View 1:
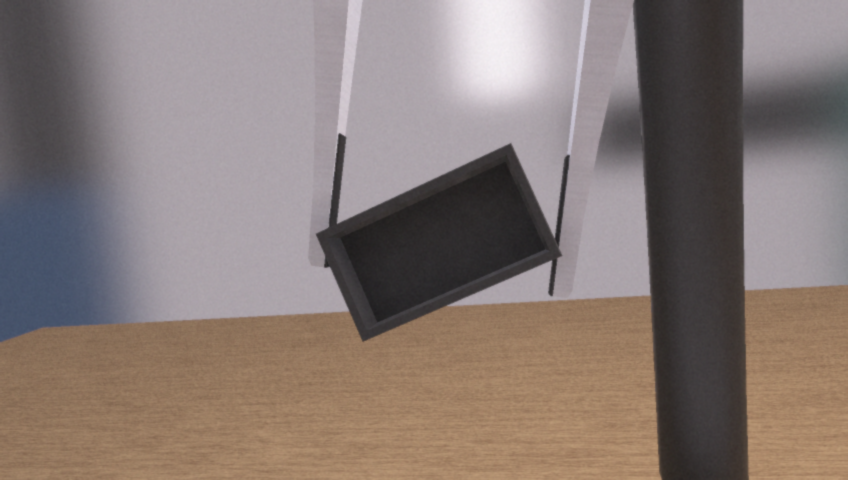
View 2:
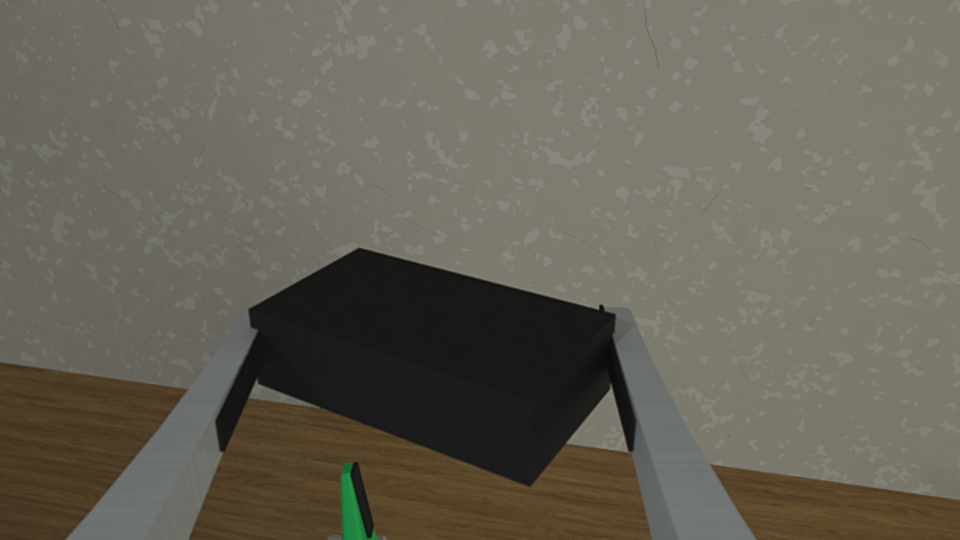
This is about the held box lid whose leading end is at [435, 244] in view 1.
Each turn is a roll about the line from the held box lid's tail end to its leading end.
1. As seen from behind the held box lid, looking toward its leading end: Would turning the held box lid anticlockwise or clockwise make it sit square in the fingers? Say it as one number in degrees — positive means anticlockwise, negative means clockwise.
31
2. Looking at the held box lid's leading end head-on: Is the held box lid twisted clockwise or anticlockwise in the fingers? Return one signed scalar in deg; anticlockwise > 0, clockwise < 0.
31
